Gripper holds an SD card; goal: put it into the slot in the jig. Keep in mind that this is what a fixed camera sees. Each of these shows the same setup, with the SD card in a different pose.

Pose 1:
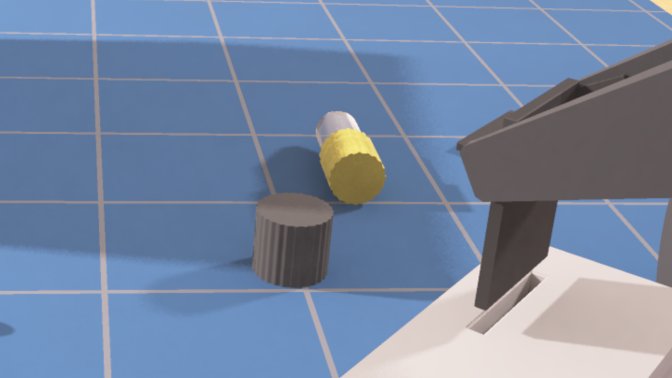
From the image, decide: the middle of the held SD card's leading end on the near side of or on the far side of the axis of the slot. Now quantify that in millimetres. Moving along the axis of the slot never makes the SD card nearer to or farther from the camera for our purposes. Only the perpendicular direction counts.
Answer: 0.0 mm

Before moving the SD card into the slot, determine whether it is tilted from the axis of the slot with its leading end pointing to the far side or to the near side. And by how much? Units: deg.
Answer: 0 deg

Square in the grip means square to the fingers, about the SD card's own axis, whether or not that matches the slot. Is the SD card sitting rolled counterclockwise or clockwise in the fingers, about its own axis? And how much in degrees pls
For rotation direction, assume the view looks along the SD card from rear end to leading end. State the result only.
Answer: 0 deg

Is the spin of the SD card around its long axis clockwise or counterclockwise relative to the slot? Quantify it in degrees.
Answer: 0 deg

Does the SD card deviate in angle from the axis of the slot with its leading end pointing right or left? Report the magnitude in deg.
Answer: 0 deg

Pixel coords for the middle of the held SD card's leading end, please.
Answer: (512, 281)

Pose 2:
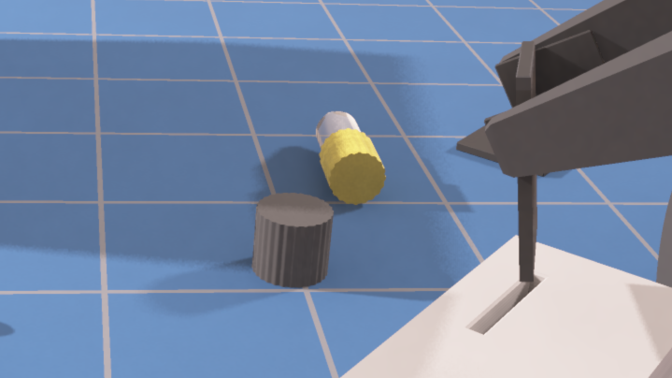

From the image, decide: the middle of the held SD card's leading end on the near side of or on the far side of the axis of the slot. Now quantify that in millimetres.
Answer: Near side, 1.0 mm

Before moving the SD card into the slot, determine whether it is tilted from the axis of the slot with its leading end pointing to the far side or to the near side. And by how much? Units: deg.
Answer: Near side, 4 deg

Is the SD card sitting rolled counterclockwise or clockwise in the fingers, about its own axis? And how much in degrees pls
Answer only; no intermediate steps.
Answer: 0 deg

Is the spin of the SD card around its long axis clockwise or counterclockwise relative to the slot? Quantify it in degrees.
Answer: Counterclockwise, 22 deg

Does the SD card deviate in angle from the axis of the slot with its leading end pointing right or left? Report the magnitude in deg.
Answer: Right, 10 deg

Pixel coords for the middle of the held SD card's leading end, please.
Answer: (528, 253)

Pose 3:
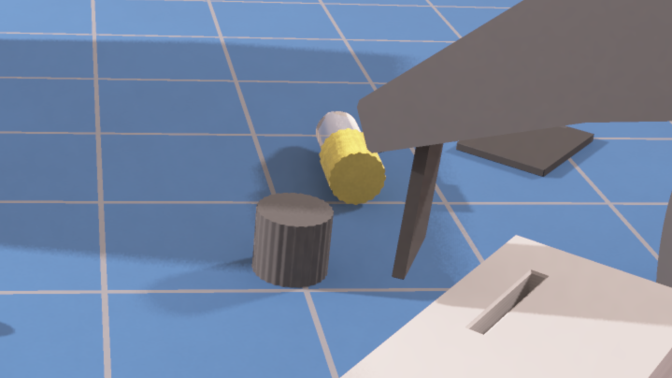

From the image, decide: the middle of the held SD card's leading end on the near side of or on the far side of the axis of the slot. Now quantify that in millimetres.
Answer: Far side, 6.1 mm

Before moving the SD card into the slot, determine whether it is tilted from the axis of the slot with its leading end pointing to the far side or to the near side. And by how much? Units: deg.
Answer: Near side, 8 deg

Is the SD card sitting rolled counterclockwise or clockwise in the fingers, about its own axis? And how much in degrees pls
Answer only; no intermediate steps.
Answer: Counterclockwise, 29 deg

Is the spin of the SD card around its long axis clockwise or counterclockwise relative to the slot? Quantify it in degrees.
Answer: Counterclockwise, 19 deg

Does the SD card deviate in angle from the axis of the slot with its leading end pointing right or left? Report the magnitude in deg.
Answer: Left, 3 deg

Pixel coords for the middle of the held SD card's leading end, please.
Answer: (409, 256)

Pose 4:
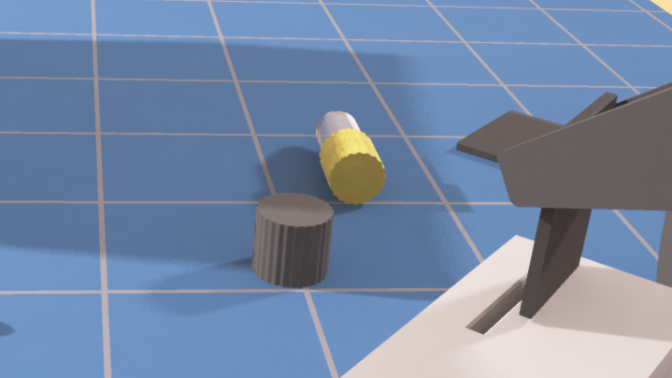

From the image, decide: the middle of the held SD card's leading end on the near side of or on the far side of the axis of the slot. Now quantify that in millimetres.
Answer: Far side, 5.4 mm

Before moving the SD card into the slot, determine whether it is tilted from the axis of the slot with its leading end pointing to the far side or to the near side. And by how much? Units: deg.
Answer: Near side, 1 deg

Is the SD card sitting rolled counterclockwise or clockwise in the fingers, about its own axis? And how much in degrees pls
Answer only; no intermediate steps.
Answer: Counterclockwise, 12 deg

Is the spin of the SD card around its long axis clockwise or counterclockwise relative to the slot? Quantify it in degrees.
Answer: Counterclockwise, 3 deg

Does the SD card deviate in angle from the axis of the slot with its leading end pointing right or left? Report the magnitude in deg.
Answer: Left, 2 deg

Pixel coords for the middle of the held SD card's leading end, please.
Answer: (550, 290)

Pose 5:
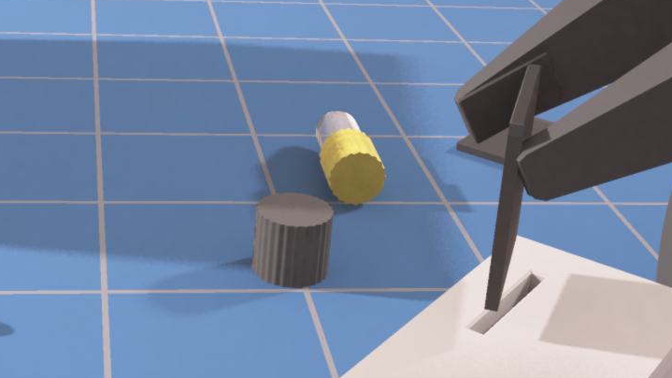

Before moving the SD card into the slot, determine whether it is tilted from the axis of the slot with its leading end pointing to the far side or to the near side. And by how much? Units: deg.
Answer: Far side, 3 deg

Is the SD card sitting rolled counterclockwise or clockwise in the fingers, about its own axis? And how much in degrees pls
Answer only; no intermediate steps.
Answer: Clockwise, 31 deg

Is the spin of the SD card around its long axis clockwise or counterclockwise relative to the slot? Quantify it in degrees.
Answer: Counterclockwise, 18 deg

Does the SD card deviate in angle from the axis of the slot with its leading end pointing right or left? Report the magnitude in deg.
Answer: Right, 1 deg

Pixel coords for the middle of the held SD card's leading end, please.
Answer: (500, 272)

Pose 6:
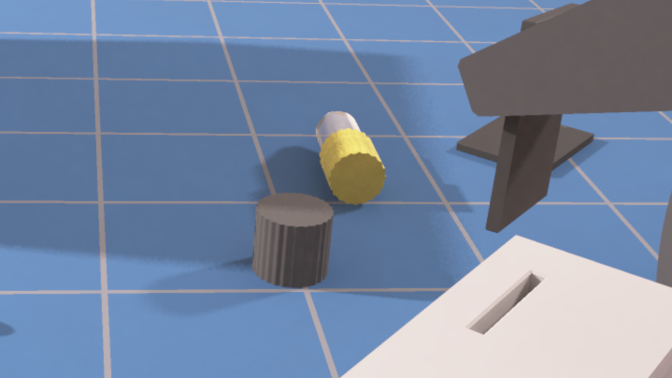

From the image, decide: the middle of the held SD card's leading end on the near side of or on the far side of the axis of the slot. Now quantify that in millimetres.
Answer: Near side, 2.2 mm

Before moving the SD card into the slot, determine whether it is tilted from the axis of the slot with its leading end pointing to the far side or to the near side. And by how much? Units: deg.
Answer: Near side, 7 deg

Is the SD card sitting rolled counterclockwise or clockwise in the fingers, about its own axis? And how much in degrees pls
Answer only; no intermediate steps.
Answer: Counterclockwise, 13 deg

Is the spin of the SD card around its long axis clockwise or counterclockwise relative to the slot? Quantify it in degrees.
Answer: Counterclockwise, 5 deg

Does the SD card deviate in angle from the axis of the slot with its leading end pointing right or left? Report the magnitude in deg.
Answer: Left, 1 deg

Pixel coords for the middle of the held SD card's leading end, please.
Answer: (517, 212)

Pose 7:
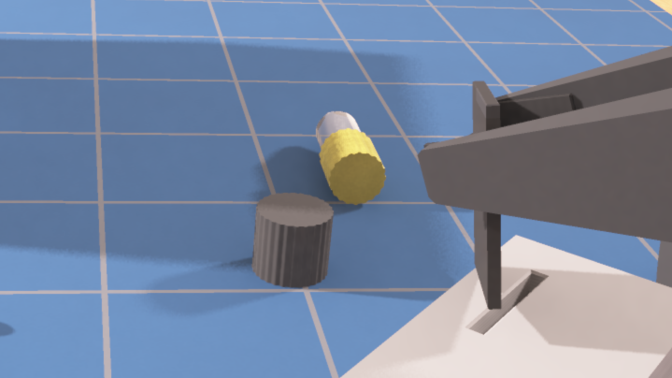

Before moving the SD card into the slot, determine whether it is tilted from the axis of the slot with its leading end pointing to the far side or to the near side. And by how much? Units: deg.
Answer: Near side, 10 deg

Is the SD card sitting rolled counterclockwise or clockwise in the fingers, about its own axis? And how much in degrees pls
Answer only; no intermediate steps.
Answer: Counterclockwise, 32 deg

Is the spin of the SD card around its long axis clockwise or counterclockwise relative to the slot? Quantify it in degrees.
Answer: Counterclockwise, 30 deg

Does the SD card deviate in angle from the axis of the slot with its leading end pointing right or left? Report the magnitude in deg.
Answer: Right, 9 deg

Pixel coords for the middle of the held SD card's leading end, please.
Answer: (487, 285)
